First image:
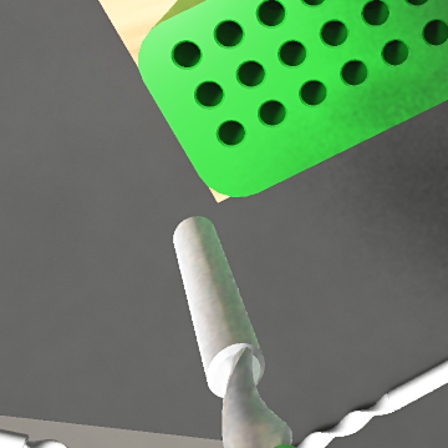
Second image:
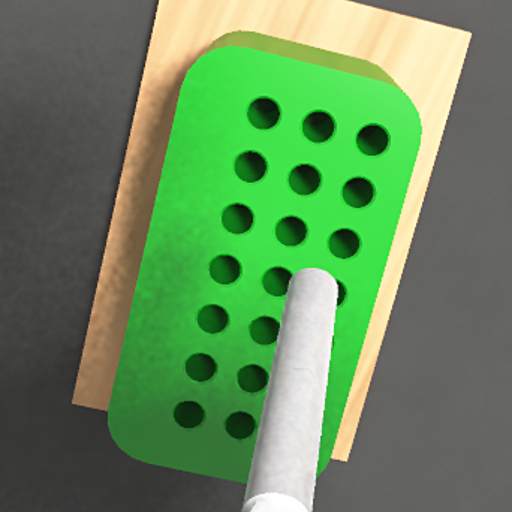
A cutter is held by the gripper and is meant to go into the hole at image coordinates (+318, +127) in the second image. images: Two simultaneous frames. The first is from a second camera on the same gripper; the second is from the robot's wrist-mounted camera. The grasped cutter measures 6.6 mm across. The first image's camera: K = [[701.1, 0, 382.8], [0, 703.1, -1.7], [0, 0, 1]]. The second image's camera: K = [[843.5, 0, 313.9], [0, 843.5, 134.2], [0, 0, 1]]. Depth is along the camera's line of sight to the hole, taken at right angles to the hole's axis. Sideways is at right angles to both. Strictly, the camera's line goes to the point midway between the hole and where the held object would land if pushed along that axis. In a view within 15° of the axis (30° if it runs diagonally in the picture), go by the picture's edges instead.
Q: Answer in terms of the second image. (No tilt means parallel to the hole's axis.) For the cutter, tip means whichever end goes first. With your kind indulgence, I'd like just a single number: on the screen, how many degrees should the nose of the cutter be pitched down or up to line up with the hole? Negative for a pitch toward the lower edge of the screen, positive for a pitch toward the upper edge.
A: -14.9°
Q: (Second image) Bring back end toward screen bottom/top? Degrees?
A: Toward screen top, 14.9°
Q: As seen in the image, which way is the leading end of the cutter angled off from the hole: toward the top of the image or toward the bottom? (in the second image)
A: top
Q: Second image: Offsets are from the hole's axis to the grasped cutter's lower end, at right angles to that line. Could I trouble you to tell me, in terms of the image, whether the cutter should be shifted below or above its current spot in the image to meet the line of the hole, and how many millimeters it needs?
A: Above, 6.8 mm
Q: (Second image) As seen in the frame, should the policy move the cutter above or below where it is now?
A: Above
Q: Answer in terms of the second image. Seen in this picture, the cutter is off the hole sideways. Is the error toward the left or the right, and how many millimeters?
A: Toward the left, 3.6 mm
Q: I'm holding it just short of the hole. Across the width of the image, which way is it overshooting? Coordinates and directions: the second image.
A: To the left.
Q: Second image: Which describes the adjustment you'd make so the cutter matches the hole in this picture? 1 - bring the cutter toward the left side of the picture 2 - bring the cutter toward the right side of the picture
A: 2
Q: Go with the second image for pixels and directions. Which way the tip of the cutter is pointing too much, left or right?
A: It points too much to the right.
